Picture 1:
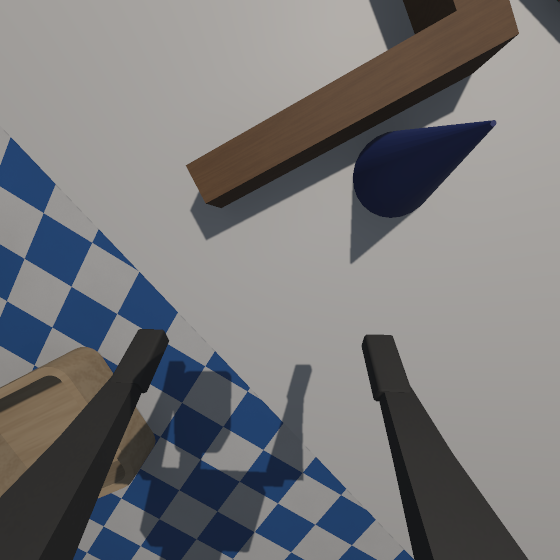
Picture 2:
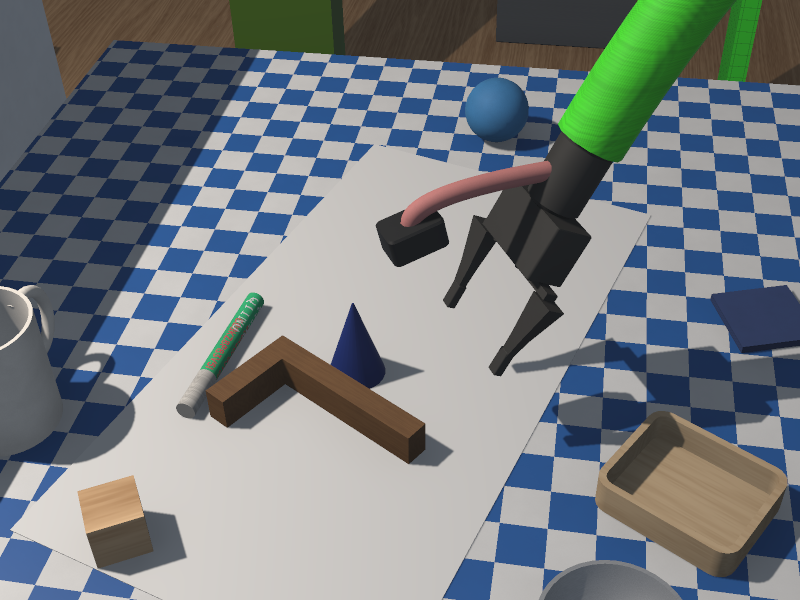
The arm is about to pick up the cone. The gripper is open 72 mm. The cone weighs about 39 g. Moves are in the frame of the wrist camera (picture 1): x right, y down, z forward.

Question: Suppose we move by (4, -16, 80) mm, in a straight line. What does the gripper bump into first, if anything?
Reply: The table

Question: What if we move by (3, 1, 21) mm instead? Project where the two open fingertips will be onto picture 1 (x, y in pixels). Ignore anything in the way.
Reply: (194, 327) and (354, 331)

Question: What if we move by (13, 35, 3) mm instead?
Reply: (203, 425) and (393, 433)

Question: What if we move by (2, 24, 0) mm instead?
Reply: (173, 398) and (369, 405)

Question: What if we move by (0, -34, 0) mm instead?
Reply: (167, 245) and (362, 246)

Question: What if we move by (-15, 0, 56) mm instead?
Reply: (183, 314) and (305, 317)
